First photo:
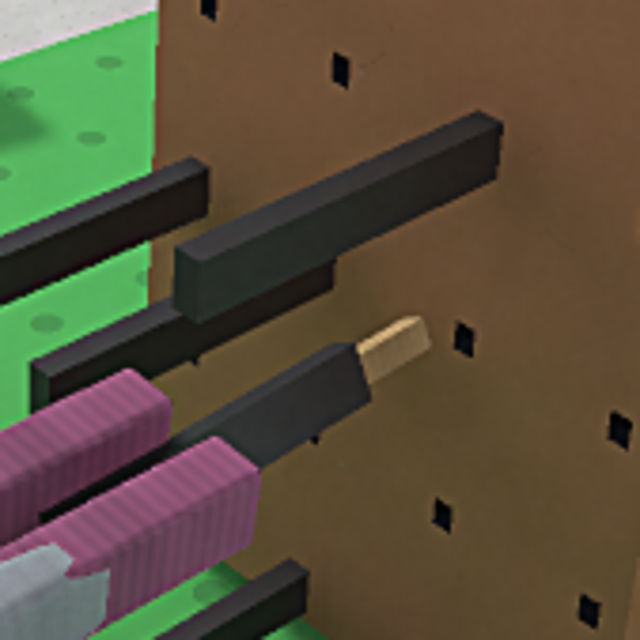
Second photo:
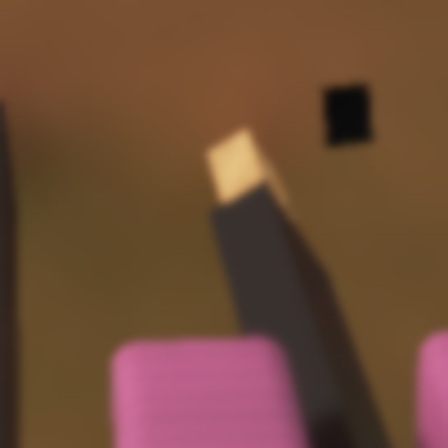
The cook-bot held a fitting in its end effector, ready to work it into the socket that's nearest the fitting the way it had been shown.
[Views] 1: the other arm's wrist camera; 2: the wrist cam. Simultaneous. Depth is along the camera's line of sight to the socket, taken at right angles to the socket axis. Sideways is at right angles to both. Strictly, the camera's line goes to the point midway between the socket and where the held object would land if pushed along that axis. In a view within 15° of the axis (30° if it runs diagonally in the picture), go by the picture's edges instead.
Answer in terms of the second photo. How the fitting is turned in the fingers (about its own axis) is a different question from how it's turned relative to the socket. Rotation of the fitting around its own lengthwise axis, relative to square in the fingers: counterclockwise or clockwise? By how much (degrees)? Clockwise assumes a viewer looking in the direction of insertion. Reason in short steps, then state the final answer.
Across its tip, its midline runs from (223, 175) to (261, 152)
Square in the fingers, that would run from (220, 165) to (264, 162)
So it's rolled about 31° counterclockwise
=> counterclockwise, 31°
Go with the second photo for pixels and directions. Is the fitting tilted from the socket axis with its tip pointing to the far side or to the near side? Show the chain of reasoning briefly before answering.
If it were straight, the fitting would be seen about 22° from end-on
It's seen about 24° from end-on
Its tail end leans 24 - 22 = 2° to the far side, so its tip points to the near side
=> near side
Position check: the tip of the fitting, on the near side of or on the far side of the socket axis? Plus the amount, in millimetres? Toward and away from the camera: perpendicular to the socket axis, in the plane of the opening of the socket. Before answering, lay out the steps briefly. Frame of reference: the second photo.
The second photo: tip at (242, 163), socket at (347, 115)
The first photo: tip at (419, 331), socket at (464, 339)
Let g be the gap along the axis, d the offset away from the second photo's camera, and s the offset to the right in the second photo
s ≈ -7.1 mm
In the second photo it looks 0.5 mm out along the axis: 0.38 g + 0.92 d + 0.06 s = 0.5
In the first photo it looks 4.3 mm out along the axis: 0.75 g + 0.39 d - 0.53 s = 4.3
Solving: g = 0.2 mm, d = 0.9 mm
=> far side, 0.9 mm
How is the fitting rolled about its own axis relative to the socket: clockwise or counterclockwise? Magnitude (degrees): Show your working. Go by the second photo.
Across its tip, its midline runs from (223, 175) to (261, 152)
Matched to the socket, that would run from (220, 166) to (264, 161)
So it's rolled about 26° counterclockwise
=> counterclockwise, 26°
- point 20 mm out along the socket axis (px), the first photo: (347, 402)
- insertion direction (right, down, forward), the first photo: [0.74, -0.31, 0.60]
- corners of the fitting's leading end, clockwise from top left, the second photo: (208, 151), (246, 128), (277, 175), (239, 198)
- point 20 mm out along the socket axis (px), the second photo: (397, 243)
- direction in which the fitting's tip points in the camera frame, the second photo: [0.00, -0.42, 0.91]
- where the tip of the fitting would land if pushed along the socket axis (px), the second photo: (242, 162)
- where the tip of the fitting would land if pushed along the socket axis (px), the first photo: (420, 330)
